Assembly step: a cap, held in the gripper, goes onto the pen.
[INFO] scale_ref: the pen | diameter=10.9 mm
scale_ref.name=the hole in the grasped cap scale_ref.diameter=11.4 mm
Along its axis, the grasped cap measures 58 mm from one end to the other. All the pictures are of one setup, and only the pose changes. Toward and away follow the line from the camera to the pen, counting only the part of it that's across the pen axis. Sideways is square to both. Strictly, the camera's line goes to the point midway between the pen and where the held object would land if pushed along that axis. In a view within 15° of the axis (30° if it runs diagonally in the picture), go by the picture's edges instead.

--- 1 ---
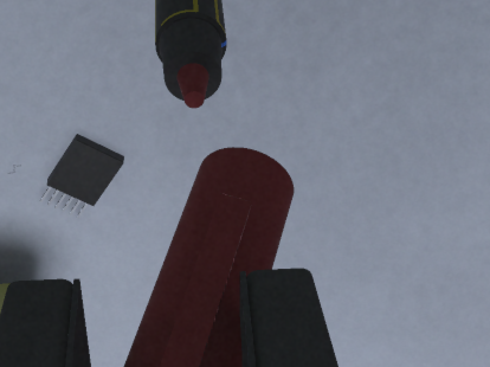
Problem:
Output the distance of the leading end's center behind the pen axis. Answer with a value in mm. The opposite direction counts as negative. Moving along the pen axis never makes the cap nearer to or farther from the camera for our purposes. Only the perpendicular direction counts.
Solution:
3.3
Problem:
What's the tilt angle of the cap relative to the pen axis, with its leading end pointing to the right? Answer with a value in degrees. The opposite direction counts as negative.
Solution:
18
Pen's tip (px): (194, 99)
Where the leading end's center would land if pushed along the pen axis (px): (238, 113)
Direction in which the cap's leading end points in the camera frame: [0.25, -0.72, 0.65]
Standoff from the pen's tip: 19.4 mm

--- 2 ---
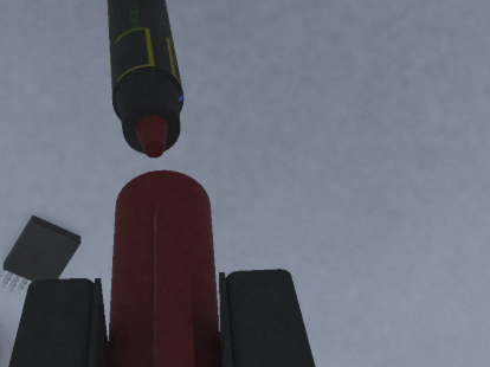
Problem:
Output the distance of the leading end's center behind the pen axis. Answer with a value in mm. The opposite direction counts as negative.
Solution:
4.1
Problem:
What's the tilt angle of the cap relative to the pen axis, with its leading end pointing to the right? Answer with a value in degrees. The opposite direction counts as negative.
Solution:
4
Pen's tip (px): (154, 149)
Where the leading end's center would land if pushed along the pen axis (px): (158, 171)
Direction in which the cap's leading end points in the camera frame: [-0.06, -0.60, 0.80]
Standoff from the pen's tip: 11.8 mm

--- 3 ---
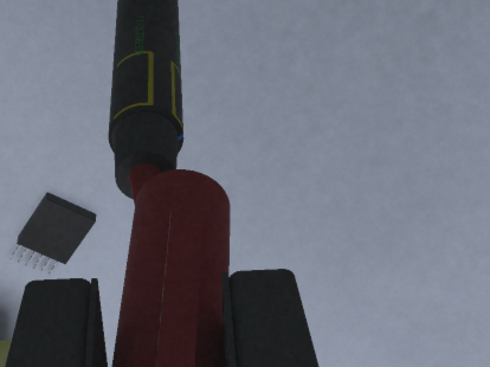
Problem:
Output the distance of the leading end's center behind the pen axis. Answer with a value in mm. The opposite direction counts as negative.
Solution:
0.0
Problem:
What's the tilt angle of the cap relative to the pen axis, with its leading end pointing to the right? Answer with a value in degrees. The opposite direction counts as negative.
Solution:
4
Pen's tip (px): (145, 205)
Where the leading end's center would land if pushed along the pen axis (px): (182, 204)
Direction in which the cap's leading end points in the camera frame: [0.02, -0.60, 0.80]
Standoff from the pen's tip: 0.7 mm

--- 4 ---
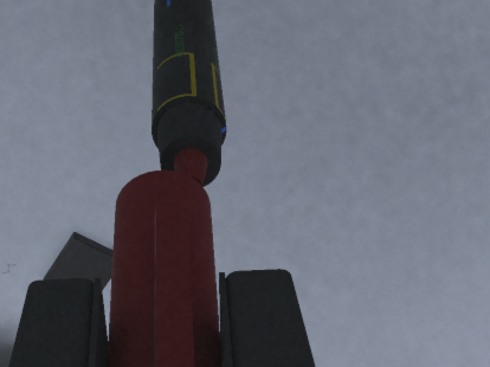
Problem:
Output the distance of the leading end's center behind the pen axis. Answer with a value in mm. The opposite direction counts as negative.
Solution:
3.2
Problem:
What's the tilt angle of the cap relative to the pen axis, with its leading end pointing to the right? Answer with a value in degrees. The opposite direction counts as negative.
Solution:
0
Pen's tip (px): (191, 186)
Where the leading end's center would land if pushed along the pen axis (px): (163, 205)
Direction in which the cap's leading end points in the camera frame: [-0.06, -0.60, 0.80]
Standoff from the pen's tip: 0.9 mm

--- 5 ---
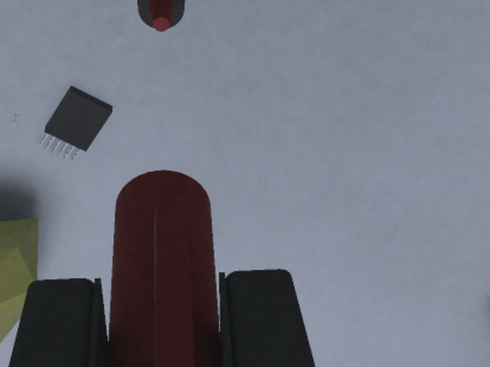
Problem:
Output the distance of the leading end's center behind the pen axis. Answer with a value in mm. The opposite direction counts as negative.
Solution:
0.0
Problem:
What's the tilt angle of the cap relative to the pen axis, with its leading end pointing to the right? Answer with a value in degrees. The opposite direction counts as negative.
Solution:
0
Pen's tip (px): (161, 24)
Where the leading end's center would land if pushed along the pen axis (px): (161, 24)
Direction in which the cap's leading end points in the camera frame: [-0.06, -0.60, 0.80]
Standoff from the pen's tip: 62.1 mm

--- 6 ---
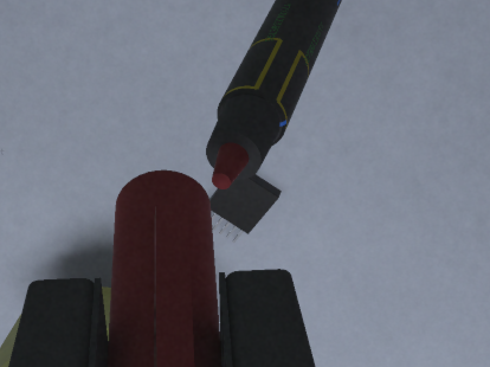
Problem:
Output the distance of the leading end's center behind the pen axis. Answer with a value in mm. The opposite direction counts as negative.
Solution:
-0.1
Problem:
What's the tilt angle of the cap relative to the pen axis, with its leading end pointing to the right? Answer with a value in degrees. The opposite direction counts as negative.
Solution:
-17
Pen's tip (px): (221, 181)
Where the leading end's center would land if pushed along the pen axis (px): (187, 163)
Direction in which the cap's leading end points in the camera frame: [-0.06, -0.60, 0.80]
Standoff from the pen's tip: 12.3 mm

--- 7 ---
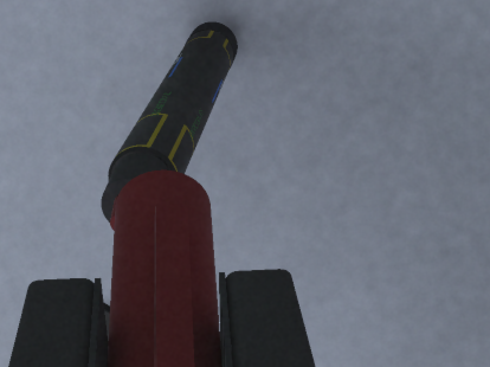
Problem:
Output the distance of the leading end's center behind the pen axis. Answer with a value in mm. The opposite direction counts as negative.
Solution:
-8.4
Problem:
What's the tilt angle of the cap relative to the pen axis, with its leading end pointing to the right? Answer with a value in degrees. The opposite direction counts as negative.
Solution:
-15
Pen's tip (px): (119, 224)
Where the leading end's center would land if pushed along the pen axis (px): (168, 195)
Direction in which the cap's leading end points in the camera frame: [-0.06, -0.60, 0.80]
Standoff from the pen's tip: 5.0 mm

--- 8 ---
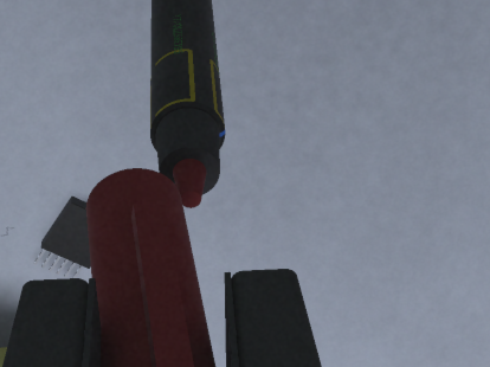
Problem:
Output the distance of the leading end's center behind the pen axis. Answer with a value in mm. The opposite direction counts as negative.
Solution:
0.4
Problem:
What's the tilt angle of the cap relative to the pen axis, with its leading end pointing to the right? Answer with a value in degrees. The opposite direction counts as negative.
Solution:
-6
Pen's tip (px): (190, 199)
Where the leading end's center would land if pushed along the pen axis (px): (134, 202)
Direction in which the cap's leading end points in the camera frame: [-0.16, -0.61, 0.78]
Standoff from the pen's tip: 0.9 mm
